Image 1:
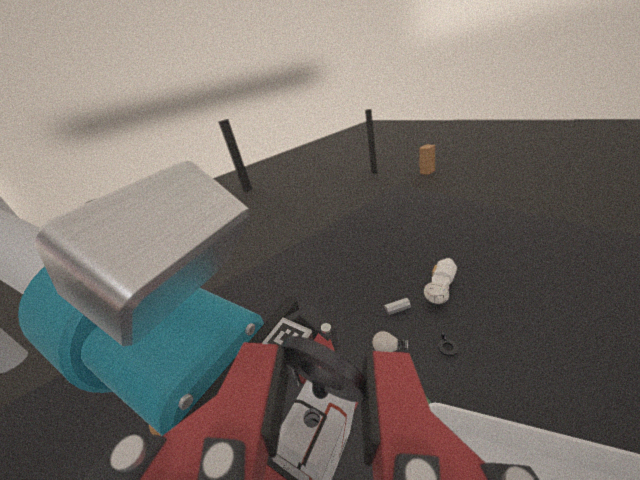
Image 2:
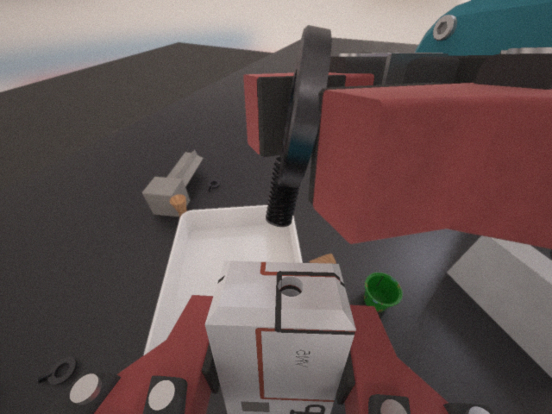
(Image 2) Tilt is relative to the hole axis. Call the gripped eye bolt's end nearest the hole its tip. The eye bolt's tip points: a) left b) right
a
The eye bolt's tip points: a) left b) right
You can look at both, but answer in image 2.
a
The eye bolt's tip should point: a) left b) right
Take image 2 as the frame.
b
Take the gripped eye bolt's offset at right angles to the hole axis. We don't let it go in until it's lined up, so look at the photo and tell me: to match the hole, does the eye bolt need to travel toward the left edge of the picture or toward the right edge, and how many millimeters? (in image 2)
Toward the right edge, 3 mm
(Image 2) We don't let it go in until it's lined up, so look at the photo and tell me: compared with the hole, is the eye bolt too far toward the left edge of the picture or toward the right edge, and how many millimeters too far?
Toward the left edge, 3 mm
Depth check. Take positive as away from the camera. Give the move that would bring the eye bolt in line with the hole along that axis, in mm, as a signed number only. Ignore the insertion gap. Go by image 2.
-2
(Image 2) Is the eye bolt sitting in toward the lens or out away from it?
out
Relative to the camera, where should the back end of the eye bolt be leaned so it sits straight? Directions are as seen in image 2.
Toward the camera
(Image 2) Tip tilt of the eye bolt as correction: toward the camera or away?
As correction, the tip should be tilted 6° away from the camera.
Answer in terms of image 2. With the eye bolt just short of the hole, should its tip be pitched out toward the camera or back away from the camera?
Back away from the camera
